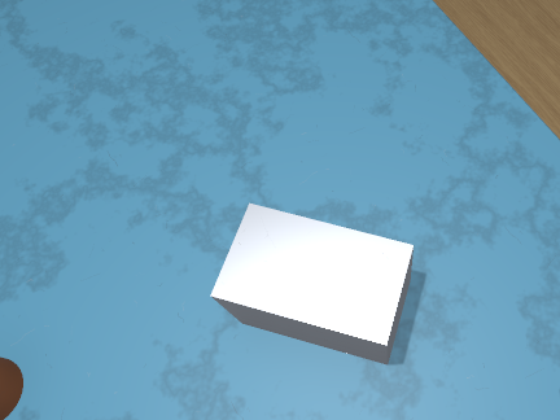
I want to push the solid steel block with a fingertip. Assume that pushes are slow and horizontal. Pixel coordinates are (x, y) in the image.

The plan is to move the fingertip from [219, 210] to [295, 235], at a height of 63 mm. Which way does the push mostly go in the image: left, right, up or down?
right

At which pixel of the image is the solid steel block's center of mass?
[321, 287]

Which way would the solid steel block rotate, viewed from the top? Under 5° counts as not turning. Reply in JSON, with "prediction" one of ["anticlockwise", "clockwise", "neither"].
{"prediction": "clockwise"}
